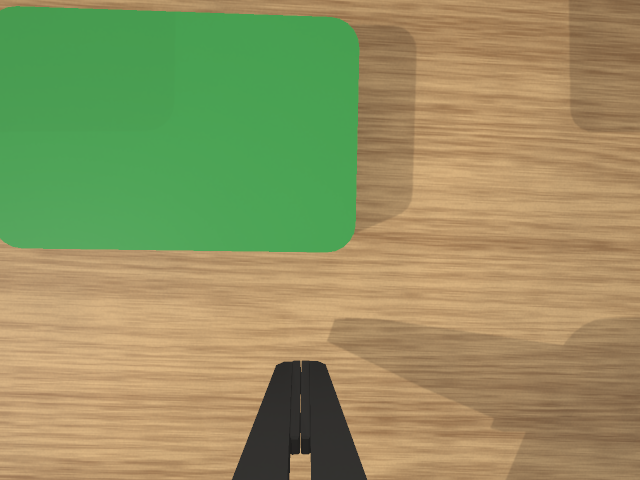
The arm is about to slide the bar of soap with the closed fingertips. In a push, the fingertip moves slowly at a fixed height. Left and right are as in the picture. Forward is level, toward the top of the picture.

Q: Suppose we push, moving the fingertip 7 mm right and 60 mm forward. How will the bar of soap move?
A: It slides, and turns counterclockwise by about 25° (seen from above).

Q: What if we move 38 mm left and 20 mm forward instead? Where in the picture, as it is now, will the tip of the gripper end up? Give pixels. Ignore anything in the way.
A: (161, 297)

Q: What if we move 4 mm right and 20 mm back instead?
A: (317, 436)

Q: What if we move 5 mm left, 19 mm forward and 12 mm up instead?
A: (279, 309)
